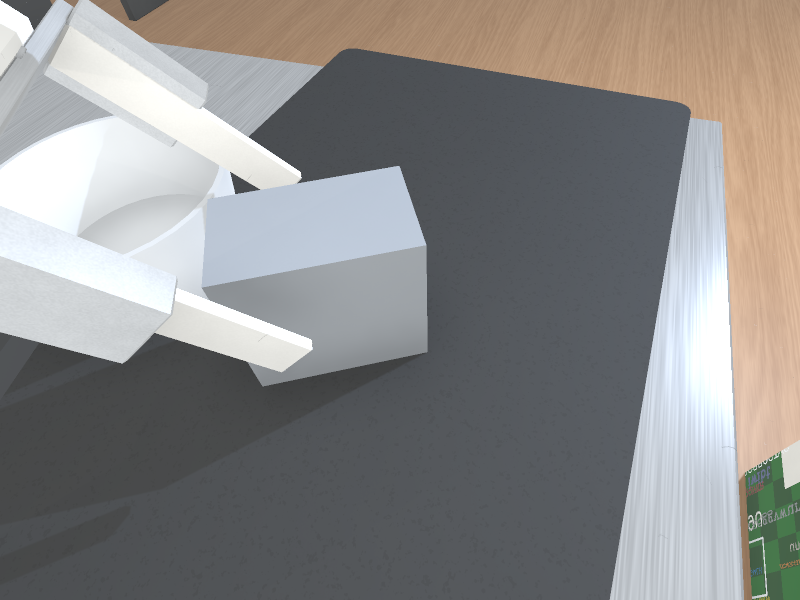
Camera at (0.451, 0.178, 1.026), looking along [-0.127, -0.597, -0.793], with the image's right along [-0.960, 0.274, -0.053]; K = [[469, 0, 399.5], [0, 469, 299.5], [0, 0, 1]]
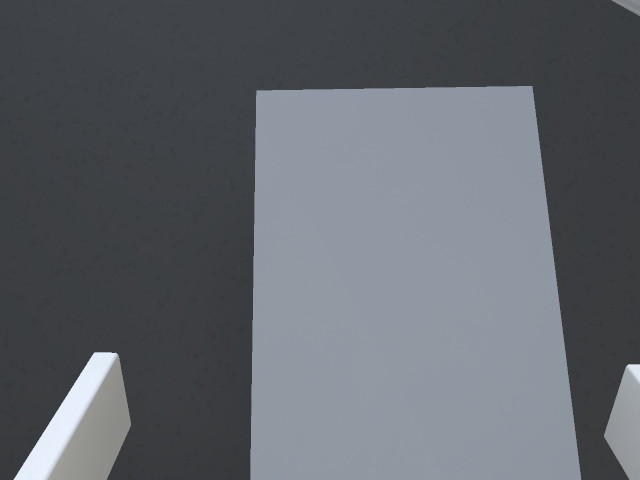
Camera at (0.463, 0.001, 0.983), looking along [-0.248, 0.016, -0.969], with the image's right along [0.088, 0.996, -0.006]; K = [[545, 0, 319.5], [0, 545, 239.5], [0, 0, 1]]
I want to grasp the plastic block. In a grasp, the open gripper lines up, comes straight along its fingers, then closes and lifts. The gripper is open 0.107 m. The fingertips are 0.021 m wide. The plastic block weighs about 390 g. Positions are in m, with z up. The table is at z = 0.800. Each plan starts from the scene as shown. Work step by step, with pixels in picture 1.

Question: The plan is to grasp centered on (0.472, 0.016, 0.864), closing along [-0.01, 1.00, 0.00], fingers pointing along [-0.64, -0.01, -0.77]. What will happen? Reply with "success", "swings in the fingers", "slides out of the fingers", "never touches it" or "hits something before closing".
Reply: Open fingertips: (268, 191) and (299, 353)
Their height above the table: 0.064 m
Way in: clear.
The fingers overlap it by 0.035 m from their tips.
Width at the pads: 0.056 m
Once gripped, the pads press on it head-on.
Weight: about 390 g
Center of mass: (327, 282)
The pads can hold that.
Answer: success

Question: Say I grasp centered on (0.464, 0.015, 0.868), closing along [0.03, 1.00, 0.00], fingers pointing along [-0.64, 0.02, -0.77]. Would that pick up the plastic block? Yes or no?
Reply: Open fingertips: (284, 181) and (311, 344)
Their height above the table: 0.068 m
Way in: clear.
The fingers overlap it by 0.031 m from their tips.
Width at the pads: 0.056 m
Once gripped, the pads press on it head-on.
Weight: about 390 g
Center of mass: (327, 282)
The pads can hold that.
Answer: Yes

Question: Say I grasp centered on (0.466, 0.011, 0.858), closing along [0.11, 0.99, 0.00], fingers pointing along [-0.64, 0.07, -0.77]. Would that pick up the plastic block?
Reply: Open fingertips: (291, 190) and (298, 351)
Their height above the table: 0.058 m
Way in: clear.
The fingers overlap it by 0.043 m from their tips.
Width at the pads: 0.055 m
Once gripped, the pads press on it head-on.
Weight: about 390 g
Center of mass: (327, 282)
The pads can hold that.
Answer: Yes.

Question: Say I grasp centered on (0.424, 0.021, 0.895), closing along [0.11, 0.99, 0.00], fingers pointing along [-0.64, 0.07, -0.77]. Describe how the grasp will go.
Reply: Open fingertips: (360, 125) and (394, 289)
Their height above the table: 0.095 m
Way in: clear.
Between the pads: nothing. They close 0.004 m short of it.
Answer: The fingers miss it, and close on air.

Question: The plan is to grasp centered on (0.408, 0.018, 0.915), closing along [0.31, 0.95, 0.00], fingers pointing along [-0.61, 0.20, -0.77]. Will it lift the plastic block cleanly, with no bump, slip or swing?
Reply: Open fingertips: (402, 236) and (411, 75)
Their height above the table: 0.115 m
Way in: clear.
Between the pads: nothing. They close 0.035 m to the side of it.
Answer: No
